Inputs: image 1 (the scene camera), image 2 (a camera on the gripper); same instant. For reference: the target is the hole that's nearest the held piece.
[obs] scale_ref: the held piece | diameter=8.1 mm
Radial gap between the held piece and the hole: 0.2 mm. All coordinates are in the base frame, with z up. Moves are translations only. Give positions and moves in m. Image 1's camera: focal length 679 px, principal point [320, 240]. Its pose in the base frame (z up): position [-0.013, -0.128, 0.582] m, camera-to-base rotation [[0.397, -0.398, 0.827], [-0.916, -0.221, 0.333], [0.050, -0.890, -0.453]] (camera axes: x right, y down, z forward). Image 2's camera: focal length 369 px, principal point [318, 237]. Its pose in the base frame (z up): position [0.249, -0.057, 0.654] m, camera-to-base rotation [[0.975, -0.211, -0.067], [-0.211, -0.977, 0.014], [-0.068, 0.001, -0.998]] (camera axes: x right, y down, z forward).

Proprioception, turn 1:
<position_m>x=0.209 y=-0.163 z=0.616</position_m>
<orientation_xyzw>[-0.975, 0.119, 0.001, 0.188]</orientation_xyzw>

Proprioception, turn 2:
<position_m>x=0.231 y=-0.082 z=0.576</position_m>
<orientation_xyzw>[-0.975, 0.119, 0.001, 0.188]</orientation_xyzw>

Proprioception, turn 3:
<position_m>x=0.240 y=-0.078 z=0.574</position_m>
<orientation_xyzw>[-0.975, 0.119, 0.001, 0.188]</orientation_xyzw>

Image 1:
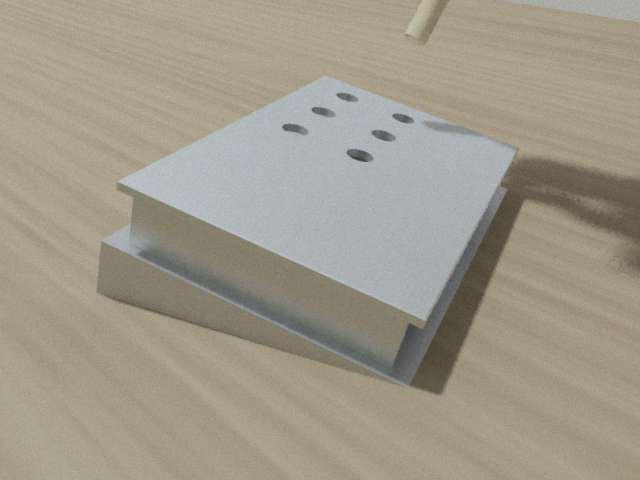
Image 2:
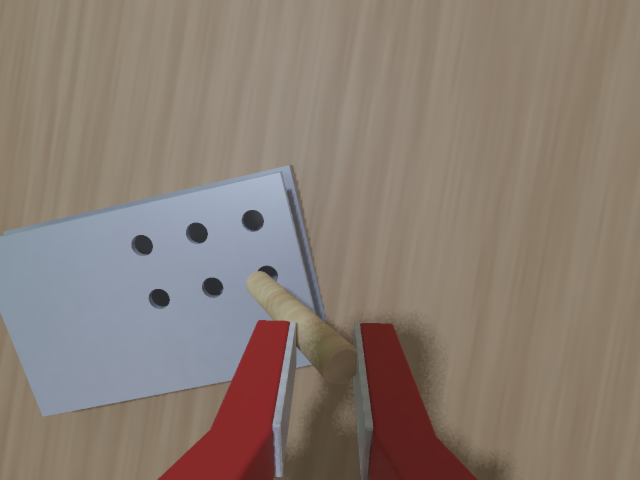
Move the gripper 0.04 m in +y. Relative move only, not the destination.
x=0.000 y=0.040 z=0.000
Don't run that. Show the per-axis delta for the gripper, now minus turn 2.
x=0.009 y=0.004 z=-0.002
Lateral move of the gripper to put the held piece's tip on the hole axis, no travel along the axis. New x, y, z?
x=0.237 y=-0.083 z=0.573
